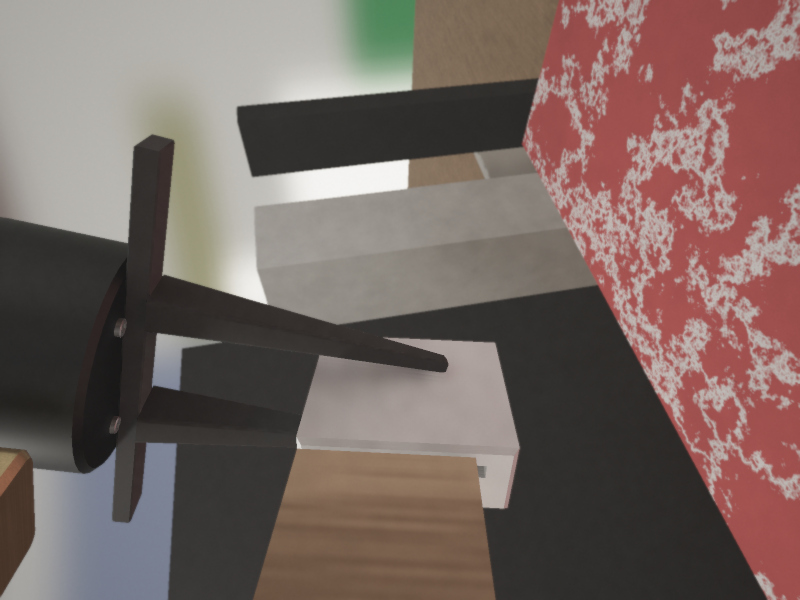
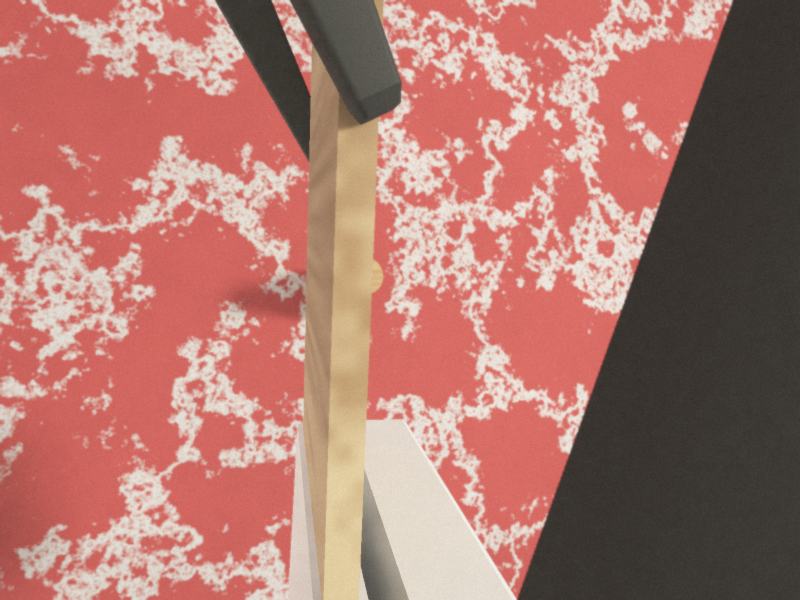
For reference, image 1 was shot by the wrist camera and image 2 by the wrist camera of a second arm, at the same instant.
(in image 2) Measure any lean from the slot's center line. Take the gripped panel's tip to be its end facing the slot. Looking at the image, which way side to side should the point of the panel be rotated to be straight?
Left
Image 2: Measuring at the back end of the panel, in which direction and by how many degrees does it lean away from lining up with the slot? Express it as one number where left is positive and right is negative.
+2°
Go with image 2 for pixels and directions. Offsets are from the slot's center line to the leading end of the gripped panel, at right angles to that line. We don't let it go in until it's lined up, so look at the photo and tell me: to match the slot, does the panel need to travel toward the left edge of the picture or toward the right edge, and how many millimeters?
Toward the right edge, 5 mm
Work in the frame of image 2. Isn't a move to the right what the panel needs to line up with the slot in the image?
Yes
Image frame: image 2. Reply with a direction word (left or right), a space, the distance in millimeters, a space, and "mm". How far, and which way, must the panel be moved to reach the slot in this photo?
right 5 mm
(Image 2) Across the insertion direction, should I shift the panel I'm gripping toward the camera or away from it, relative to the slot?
I should shift it away from the camera.
